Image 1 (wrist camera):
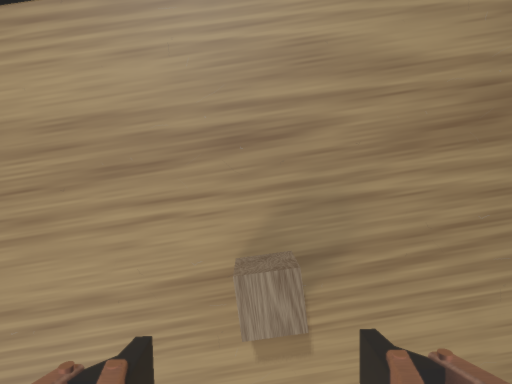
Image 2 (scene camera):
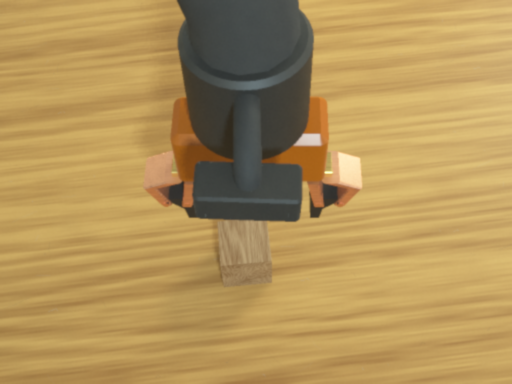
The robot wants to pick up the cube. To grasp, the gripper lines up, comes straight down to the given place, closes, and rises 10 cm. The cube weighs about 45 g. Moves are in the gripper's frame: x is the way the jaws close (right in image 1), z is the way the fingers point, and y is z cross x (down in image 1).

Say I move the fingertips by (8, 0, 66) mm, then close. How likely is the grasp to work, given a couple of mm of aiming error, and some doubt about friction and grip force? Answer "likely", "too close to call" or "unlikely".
unlikely
